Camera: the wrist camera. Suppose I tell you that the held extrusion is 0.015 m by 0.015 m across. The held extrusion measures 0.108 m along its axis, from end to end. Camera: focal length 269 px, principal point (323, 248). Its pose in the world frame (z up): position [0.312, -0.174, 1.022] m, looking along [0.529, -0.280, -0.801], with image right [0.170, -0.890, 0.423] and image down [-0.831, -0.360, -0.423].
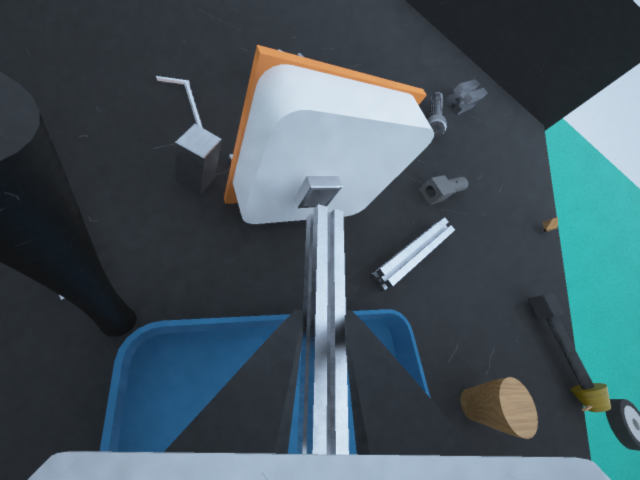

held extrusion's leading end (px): (324, 214)
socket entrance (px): (319, 197)
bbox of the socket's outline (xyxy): [302, 189, 337, 206]
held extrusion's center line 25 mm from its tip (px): (324, 256)
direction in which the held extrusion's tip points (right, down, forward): [0.01, -0.91, 0.41]
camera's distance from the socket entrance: 15.2 cm
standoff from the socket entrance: 1.0 cm
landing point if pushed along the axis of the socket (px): (318, 199)
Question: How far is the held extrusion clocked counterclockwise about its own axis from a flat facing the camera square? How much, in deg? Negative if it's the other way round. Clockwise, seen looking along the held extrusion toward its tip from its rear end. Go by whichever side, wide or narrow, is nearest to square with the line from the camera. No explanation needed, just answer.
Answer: -26
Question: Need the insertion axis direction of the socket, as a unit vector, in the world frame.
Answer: [0.85, 0.53, 0.00]
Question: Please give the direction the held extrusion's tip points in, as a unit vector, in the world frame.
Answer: [0.98, 0.21, 0.06]
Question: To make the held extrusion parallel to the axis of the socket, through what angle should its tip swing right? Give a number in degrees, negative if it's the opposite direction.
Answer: -18
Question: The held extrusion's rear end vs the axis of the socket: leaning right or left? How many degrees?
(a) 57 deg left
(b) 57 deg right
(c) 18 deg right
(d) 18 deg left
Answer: d
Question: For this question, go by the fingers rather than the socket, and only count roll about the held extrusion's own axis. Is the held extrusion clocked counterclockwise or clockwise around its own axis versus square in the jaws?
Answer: clockwise
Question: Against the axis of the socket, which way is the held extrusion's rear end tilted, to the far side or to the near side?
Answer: near side
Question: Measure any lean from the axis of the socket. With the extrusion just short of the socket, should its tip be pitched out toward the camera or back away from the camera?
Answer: Out toward the camera
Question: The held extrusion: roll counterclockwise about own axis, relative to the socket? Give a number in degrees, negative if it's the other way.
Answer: -1
